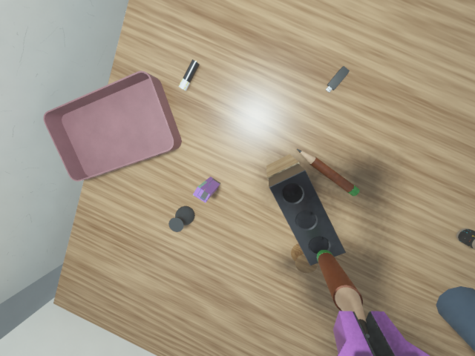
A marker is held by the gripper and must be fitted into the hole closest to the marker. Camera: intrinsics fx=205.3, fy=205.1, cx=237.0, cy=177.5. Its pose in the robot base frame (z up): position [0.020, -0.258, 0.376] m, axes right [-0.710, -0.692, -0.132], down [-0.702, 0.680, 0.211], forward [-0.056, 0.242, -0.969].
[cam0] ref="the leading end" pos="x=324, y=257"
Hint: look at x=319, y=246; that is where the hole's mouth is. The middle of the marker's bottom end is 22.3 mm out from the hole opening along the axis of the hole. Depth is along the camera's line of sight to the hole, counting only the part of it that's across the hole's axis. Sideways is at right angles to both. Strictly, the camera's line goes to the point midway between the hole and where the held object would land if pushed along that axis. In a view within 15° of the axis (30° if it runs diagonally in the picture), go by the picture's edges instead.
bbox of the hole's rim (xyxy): [309, 237, 329, 254]
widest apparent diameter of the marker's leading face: 15 px
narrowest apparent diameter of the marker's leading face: 13 px
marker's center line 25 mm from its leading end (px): x=328, y=264
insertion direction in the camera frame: [0.13, -0.21, 0.97]
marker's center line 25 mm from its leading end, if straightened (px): x=332, y=273
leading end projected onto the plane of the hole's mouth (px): x=319, y=246

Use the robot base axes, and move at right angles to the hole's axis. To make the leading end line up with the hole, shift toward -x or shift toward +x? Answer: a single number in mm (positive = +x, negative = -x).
0

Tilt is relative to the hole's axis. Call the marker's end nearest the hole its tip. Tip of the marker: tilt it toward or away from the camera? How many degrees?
Toward, 20°

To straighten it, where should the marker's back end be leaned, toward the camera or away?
It should be leaned away from the camera.

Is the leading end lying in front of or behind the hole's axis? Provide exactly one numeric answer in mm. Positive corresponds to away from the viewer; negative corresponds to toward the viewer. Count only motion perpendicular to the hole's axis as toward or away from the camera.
0

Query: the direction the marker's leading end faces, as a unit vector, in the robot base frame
[-0.32, 0.12, -0.94]

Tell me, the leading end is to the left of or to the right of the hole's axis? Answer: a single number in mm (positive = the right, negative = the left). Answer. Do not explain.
0
